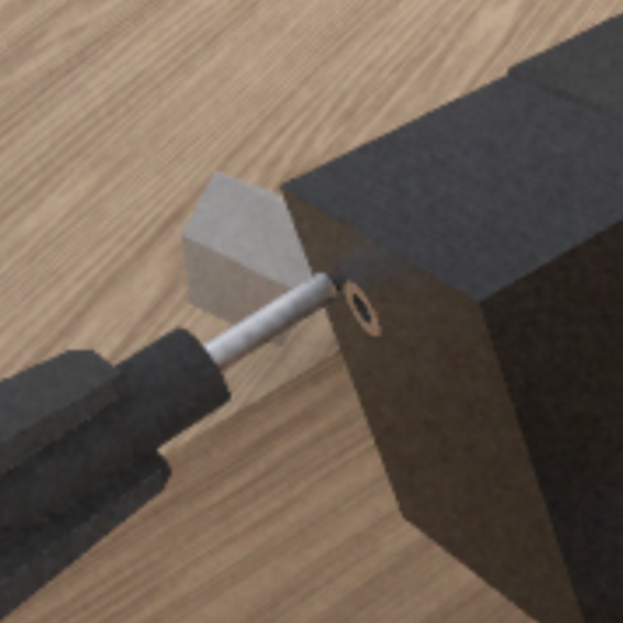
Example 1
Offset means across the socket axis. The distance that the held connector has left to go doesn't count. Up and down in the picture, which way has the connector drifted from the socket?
Up

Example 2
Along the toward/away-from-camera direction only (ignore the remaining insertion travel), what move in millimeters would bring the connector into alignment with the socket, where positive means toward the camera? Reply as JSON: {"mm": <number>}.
{"mm": 4.7}

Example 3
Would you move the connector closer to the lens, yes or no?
Yes

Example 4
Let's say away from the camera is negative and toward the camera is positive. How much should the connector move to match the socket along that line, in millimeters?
+4.7 mm

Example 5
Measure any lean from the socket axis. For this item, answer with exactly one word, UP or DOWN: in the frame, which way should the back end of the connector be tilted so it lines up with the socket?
UP

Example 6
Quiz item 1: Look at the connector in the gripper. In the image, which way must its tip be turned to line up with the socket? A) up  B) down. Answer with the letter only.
B

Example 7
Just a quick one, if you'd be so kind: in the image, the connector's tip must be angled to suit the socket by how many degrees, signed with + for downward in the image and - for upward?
+4°
